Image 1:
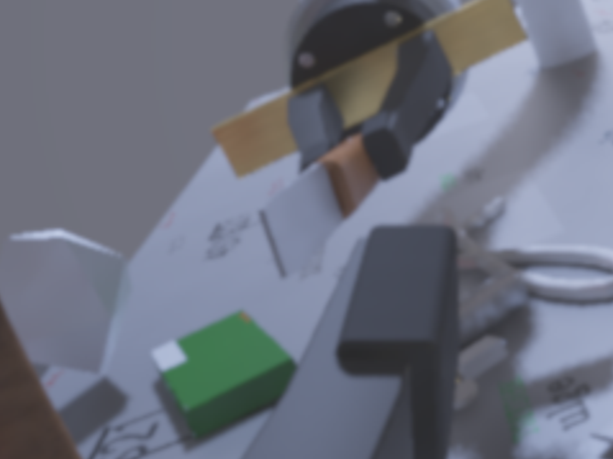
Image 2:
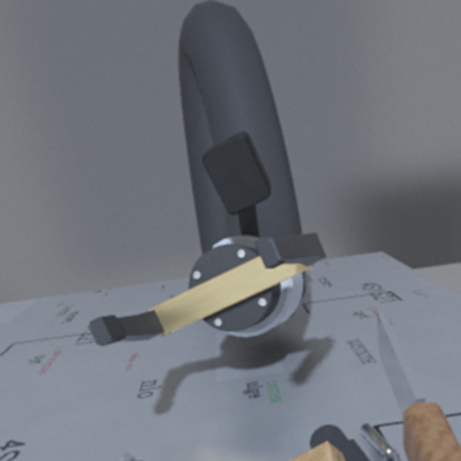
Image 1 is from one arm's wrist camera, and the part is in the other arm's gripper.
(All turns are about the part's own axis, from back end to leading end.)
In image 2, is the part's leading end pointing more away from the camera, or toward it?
away
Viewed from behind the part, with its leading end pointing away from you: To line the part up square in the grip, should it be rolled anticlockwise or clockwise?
clockwise
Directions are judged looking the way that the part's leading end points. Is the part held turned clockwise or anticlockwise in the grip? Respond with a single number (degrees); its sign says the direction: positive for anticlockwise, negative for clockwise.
+7
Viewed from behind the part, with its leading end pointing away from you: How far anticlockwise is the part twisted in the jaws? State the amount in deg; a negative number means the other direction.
+7
